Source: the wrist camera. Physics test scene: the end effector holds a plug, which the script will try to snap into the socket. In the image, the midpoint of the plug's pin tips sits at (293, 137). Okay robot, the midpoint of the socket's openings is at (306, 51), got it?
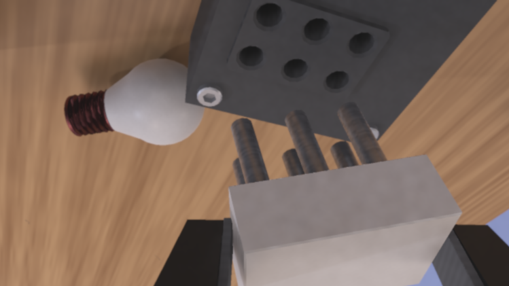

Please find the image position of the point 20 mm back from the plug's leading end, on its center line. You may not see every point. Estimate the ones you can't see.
(319, 206)
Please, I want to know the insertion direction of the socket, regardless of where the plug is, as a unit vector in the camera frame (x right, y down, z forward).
[-0.02, -0.80, 0.61]
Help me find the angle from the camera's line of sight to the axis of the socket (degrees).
38 degrees
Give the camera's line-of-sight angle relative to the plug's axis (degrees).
48 degrees
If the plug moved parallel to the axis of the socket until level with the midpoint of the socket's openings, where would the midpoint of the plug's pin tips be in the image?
(286, 76)
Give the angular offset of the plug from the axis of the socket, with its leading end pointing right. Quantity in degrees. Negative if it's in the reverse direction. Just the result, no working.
-11
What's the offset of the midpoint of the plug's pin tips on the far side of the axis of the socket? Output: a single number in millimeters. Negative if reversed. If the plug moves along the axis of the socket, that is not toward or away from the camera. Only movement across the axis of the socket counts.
6
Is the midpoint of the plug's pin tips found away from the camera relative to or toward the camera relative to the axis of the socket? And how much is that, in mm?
Away, 6 mm
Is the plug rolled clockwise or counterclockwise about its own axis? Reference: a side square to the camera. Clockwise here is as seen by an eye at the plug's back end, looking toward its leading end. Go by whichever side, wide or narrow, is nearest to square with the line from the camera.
Clockwise
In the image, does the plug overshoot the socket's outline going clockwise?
No.
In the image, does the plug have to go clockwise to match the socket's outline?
Yes.
